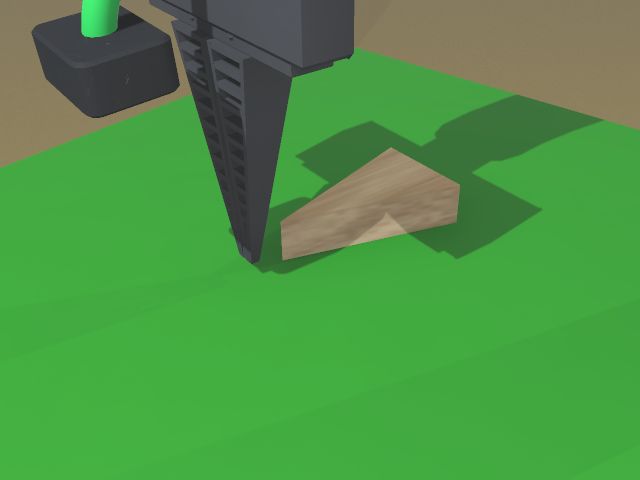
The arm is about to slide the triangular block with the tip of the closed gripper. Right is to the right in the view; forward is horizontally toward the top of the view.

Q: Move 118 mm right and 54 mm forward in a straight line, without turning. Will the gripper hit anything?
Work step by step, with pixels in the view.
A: Path of the gripper's tip: (249, 257) to (452, 203)
Height above the table: 10 mm to 10 mm
After 18 mm, a finger hits the triangular block at (281, 221).
Answer: Yes
